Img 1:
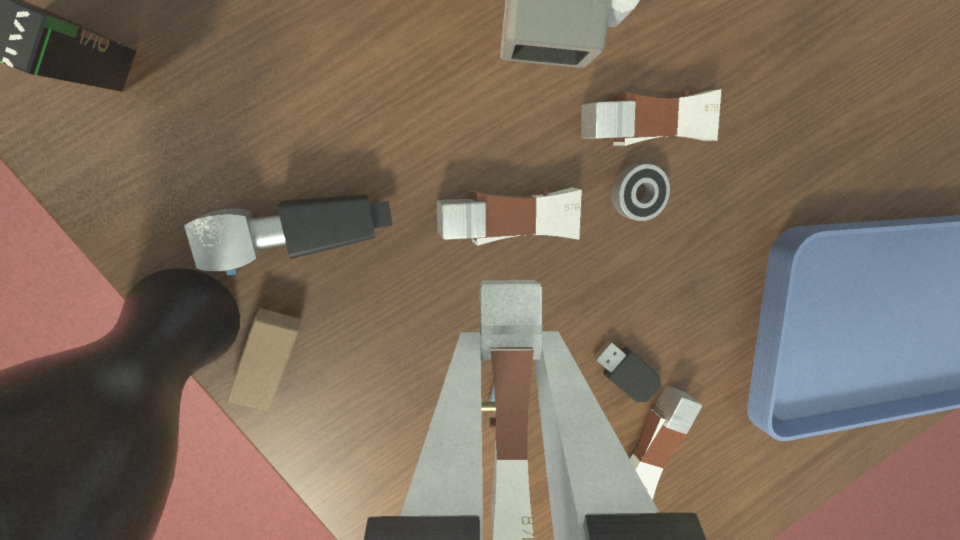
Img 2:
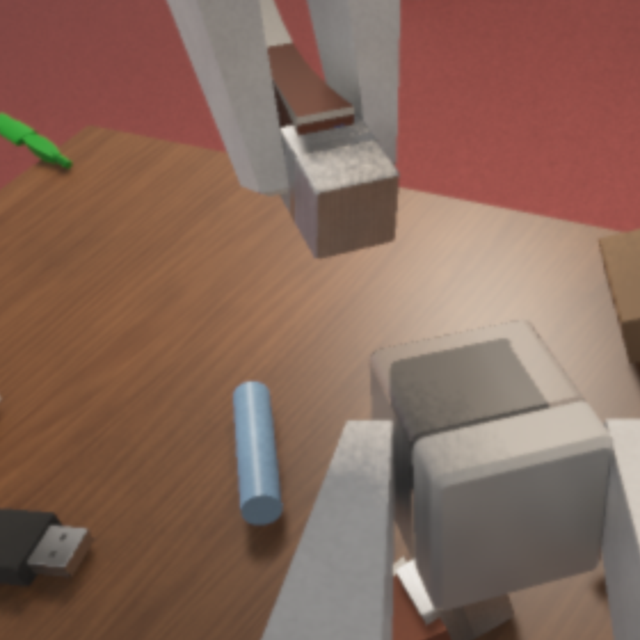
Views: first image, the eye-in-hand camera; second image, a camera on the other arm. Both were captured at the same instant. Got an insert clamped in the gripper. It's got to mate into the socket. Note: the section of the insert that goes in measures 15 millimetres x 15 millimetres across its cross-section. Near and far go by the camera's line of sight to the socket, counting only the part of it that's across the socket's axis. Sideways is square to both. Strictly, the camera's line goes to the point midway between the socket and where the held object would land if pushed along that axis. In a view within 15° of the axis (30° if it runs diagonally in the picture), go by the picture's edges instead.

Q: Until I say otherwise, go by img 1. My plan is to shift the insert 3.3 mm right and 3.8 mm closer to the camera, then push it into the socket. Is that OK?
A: No. Swing the insert's back end 7° left and 9° farther from the camera, pivoting on its tip. Then make that move, and push it straight in.
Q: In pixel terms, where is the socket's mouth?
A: (548, 55)
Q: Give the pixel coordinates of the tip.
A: (509, 282)
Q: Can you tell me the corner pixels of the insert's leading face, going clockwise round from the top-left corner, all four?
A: (481, 280), (534, 280), (540, 283), (481, 284)
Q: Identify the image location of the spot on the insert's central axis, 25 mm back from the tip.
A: (510, 379)
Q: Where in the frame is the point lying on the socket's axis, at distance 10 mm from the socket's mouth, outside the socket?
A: (542, 102)
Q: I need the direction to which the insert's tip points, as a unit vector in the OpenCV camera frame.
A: [-0.01, -1.00, -0.04]
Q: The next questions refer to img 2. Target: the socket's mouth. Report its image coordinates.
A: (450, 398)
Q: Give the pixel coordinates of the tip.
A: (357, 218)
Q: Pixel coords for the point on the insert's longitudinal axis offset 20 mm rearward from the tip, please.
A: (315, 150)
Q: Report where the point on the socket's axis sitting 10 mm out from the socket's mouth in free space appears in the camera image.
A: (425, 353)
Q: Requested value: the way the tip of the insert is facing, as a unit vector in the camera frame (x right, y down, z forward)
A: [0.40, 0.64, -0.65]
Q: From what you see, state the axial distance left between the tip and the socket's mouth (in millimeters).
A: 53.8
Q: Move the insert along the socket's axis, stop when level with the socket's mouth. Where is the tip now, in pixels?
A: (471, 418)
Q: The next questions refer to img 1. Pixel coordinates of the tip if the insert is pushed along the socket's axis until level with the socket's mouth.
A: (533, 57)
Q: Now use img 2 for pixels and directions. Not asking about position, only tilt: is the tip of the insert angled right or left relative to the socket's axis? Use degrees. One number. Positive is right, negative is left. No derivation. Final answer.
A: 1
